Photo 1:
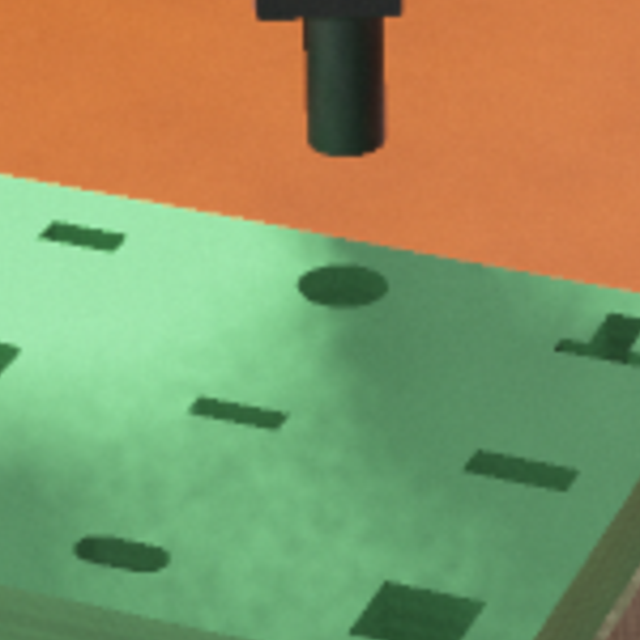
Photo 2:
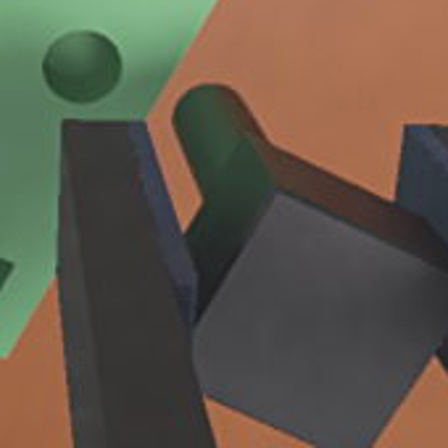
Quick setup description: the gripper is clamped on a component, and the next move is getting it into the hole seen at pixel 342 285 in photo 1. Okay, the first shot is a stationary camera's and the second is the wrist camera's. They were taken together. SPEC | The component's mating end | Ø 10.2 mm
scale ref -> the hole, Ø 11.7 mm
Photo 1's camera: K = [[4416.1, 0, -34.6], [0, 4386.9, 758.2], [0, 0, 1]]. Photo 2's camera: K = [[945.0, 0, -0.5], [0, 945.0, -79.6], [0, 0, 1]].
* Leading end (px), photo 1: [346, 139]
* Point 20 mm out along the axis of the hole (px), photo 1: [346, 145]
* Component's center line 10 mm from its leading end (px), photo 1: [344, 69]
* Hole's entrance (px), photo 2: [82, 67]
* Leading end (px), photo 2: [209, 118]
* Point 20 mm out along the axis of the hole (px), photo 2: [96, 131]
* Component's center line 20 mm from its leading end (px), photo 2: [247, 191]
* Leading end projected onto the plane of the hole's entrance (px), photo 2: [190, 78]
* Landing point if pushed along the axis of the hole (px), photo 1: [344, 228]
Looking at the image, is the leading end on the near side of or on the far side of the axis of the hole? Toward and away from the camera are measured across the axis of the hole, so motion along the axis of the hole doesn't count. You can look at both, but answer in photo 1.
Far side
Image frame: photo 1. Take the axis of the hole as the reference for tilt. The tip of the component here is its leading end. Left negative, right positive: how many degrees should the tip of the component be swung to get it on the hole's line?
-3°
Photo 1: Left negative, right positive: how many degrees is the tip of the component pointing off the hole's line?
3°
